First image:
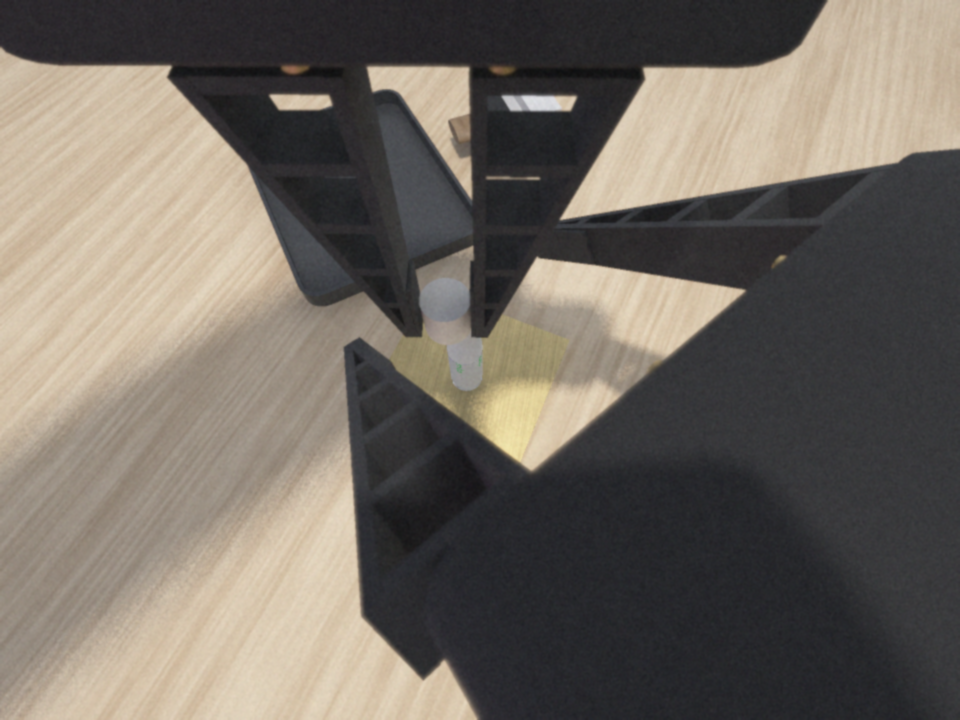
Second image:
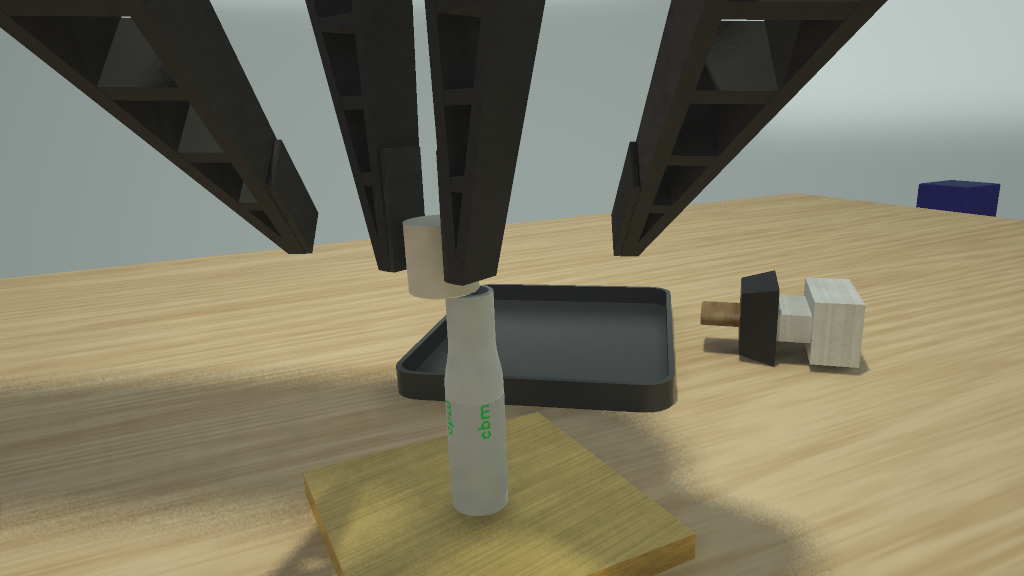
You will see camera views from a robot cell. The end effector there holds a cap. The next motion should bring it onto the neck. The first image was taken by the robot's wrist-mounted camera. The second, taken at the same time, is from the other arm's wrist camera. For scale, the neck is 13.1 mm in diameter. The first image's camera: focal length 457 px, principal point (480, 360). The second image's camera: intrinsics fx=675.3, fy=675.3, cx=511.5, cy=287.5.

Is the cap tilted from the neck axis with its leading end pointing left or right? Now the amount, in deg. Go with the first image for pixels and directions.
0.6° right
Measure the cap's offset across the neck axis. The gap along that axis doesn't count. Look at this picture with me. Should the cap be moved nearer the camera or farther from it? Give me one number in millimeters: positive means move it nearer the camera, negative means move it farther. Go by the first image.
-3.3 mm
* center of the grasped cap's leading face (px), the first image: (448, 324)
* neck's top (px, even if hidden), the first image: (462, 316)
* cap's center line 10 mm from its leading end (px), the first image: (446, 312)
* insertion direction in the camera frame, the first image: [0.00, 0.42, 0.91]
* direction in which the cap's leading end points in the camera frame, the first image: [0.01, 0.41, 0.91]
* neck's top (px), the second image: (469, 290)
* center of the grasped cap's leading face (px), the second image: (444, 289)
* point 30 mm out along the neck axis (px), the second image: (463, 178)
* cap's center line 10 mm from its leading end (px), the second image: (441, 253)
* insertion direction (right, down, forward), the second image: [0.04, 0.97, 0.25]
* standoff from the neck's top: 0.3 mm
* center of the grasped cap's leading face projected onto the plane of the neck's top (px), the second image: (444, 290)
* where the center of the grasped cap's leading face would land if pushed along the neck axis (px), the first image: (448, 324)
